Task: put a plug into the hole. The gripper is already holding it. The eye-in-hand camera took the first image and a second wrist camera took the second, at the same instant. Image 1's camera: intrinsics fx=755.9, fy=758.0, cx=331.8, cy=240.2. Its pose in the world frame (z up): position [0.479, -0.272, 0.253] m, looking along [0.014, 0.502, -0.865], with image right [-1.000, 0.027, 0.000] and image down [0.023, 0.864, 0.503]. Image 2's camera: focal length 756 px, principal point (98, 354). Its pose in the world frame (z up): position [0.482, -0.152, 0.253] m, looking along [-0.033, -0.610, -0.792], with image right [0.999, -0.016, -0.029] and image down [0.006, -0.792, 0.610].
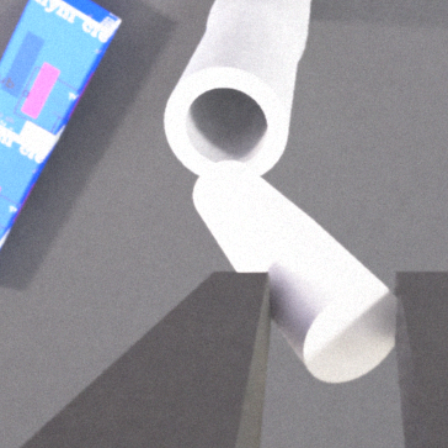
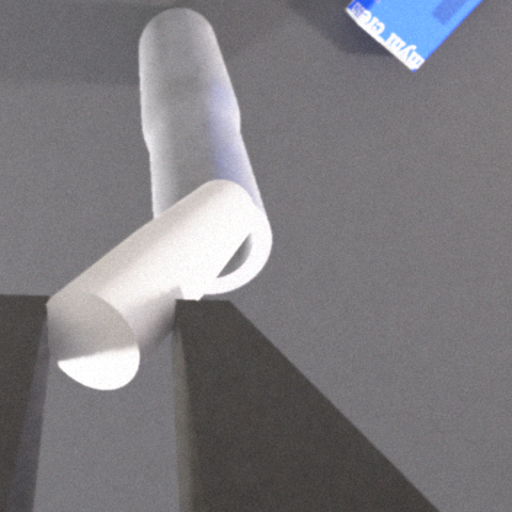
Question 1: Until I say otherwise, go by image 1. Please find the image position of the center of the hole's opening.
(226, 127)
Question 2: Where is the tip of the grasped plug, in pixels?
(225, 191)
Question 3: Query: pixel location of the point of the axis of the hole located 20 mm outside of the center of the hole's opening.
(210, 176)
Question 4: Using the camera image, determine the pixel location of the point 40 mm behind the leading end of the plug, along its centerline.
(333, 312)
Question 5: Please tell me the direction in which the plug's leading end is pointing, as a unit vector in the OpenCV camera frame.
[-0.48, -0.46, 0.75]
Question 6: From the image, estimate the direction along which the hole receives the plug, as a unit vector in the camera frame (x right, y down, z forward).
[0.00, -0.50, 0.86]
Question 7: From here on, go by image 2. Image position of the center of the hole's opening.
(213, 245)
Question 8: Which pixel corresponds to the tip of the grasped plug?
(223, 211)
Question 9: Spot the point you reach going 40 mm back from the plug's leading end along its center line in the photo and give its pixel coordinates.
(110, 320)
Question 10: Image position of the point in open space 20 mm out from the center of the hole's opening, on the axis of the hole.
(224, 304)
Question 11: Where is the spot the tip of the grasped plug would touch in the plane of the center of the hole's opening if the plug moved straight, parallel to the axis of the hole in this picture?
(220, 197)
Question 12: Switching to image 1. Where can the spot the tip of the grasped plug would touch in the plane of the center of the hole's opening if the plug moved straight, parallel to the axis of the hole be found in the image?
(228, 177)
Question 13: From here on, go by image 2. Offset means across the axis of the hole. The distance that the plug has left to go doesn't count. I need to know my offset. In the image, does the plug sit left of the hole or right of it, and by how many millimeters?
Right of it, 3.0 mm
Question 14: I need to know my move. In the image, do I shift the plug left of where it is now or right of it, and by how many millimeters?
Left of it, 3.0 mm
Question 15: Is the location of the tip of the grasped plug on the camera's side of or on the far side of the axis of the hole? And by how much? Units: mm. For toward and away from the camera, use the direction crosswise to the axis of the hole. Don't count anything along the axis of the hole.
Camera's side, 9.4 mm
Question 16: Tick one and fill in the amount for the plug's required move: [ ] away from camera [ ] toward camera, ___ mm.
Away from camera, 9.4 mm
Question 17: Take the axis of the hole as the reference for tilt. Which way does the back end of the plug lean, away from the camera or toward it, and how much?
Toward the camera, 10 degrees.
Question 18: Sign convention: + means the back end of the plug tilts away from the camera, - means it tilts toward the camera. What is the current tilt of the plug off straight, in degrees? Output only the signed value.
-10
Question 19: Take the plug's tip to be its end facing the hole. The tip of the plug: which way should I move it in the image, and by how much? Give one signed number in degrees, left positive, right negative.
27°
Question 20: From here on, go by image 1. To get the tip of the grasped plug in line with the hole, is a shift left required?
Yes
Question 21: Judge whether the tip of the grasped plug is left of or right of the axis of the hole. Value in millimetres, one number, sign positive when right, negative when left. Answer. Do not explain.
3.0
